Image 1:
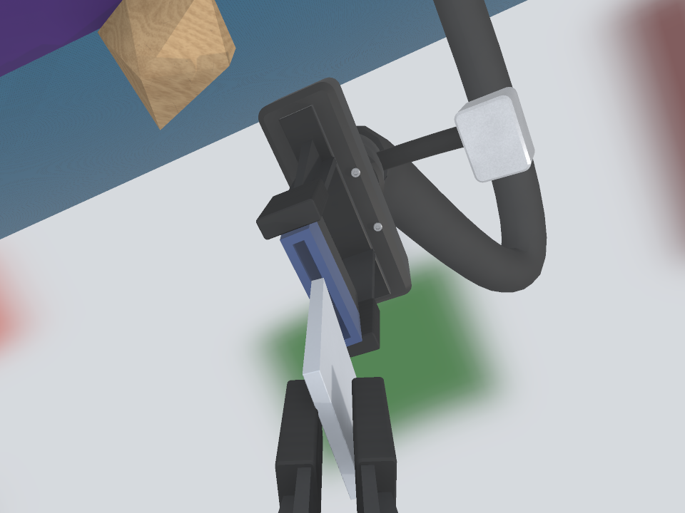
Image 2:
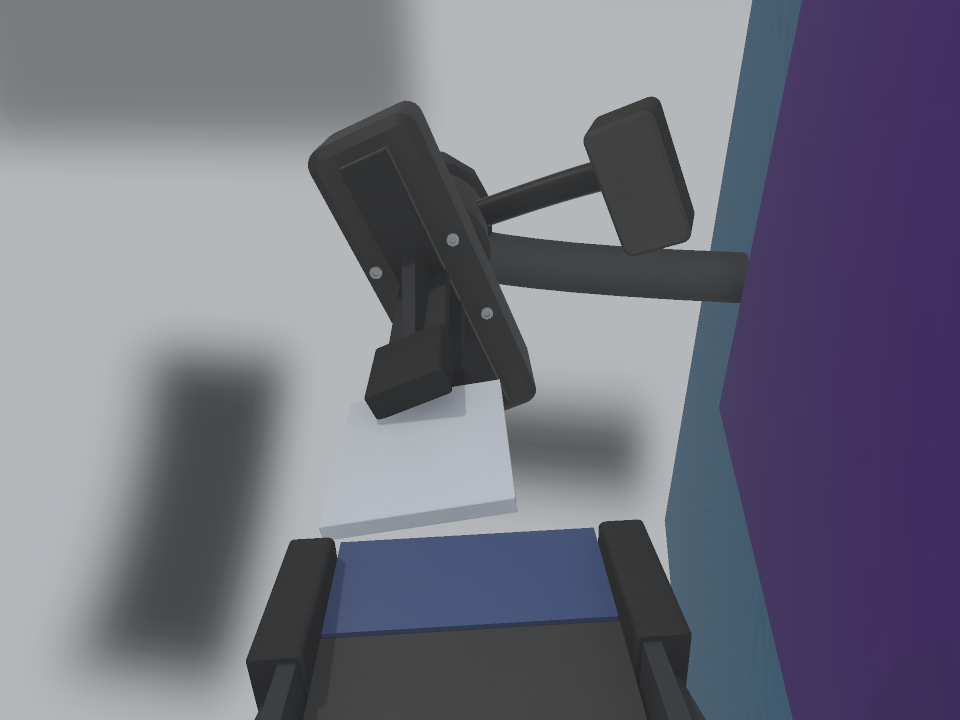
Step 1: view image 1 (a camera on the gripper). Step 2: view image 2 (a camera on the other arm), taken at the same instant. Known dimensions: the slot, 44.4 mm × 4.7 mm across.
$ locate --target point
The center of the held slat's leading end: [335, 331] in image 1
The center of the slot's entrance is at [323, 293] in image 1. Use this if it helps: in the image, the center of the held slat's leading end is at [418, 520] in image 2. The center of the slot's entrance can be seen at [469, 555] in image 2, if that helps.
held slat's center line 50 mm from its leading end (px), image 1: [336, 435]
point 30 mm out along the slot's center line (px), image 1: [321, 337]
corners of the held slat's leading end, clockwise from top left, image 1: [311, 280], [323, 277], [356, 378], [345, 380]
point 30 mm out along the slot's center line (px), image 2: [466, 465]
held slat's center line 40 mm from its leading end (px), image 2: [424, 419]
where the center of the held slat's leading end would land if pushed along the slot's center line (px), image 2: [415, 557]
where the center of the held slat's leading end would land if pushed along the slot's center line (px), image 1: [335, 316]

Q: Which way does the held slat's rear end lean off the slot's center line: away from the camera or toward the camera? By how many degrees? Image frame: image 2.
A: 0°

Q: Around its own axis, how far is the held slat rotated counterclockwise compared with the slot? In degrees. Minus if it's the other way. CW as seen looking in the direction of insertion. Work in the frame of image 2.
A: -7

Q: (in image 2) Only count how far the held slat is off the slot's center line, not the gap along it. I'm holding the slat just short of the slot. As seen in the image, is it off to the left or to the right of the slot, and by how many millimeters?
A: To the left, 11.0 mm

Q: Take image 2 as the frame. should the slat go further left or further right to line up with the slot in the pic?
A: further right

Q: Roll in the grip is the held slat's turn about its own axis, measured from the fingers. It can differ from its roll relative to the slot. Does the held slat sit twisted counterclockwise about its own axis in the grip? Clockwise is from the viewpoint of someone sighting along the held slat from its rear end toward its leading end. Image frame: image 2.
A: yes
